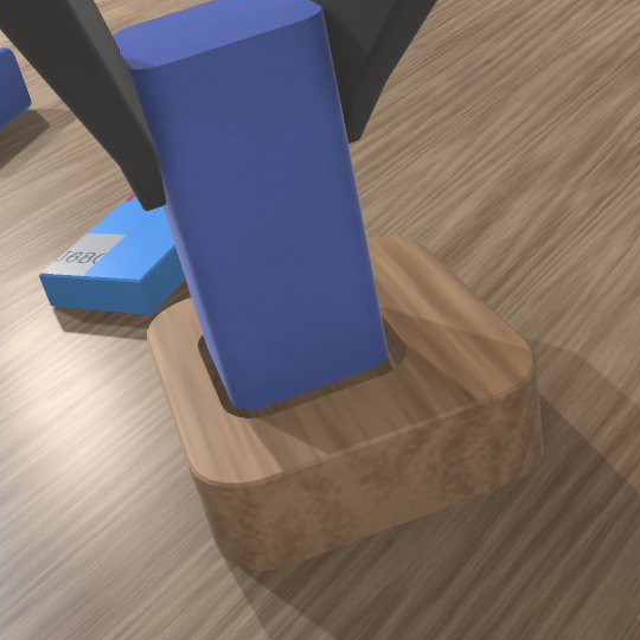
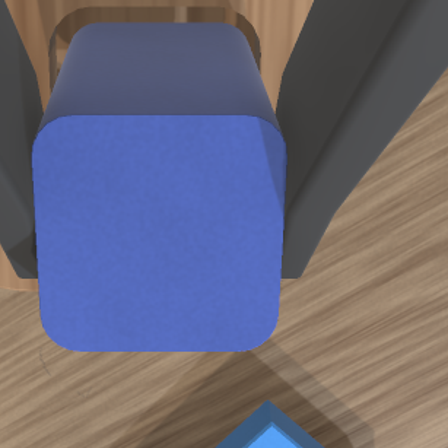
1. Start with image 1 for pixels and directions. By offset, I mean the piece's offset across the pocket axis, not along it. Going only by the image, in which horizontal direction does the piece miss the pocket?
Leftward
